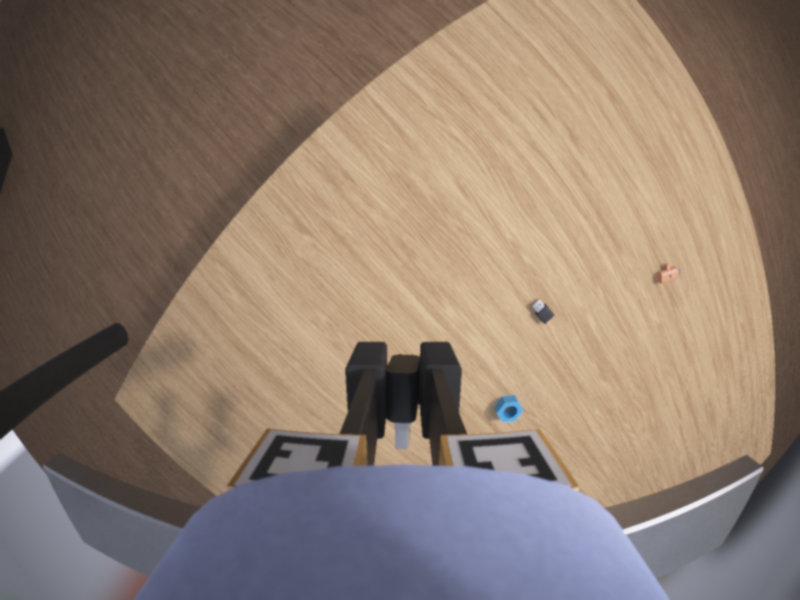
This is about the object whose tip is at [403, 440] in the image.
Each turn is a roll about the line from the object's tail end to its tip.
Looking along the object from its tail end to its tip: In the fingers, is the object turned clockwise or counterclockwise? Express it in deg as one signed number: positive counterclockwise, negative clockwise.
-6
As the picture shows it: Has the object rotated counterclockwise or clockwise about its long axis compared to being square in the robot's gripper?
Clockwise
